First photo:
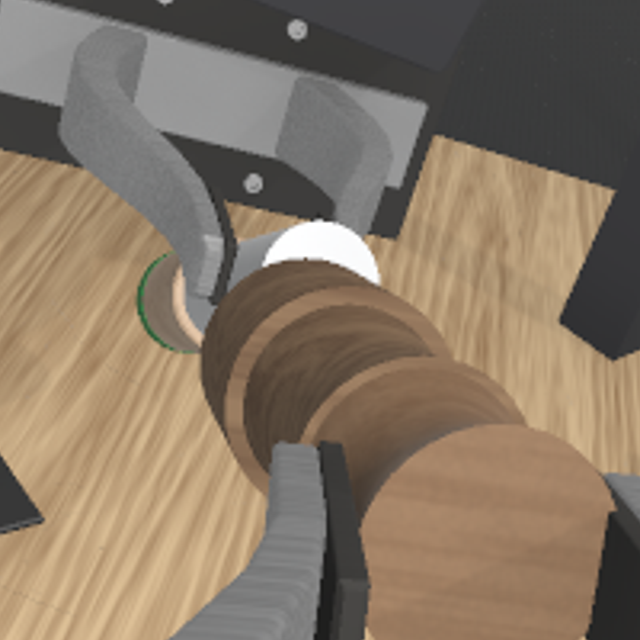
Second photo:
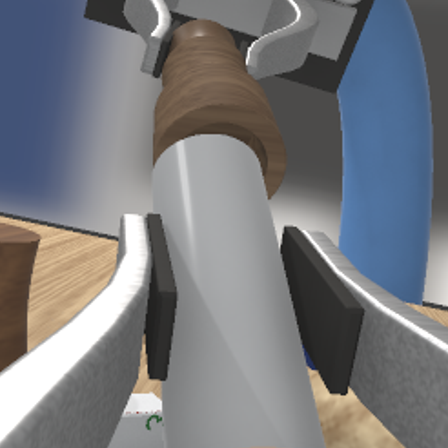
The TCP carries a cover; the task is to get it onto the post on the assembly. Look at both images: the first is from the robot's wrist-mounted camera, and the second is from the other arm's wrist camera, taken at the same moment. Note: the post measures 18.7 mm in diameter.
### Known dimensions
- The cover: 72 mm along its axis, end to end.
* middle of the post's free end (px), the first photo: (320, 284)
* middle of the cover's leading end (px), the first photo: (301, 360)
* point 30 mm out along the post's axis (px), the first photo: (396, 274)
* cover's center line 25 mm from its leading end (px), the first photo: (345, 407)
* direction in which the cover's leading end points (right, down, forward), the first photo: [-0.18, -0.24, 0.95]
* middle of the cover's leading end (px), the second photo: (219, 166)
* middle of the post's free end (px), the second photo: (206, 177)
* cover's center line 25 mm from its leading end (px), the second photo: (211, 117)
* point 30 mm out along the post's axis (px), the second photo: (193, 82)
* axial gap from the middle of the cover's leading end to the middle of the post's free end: 19 mm
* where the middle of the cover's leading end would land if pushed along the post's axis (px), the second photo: (230, 230)
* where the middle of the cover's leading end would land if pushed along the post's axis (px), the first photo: (263, 358)
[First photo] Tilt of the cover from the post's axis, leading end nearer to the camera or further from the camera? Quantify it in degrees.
6° further
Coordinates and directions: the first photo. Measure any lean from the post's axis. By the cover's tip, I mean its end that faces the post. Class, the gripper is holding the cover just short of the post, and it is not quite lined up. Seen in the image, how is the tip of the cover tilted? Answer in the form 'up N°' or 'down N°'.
up 11°
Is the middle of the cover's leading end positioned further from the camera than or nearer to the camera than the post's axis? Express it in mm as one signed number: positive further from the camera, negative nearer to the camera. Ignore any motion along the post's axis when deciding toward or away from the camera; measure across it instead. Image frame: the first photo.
-9
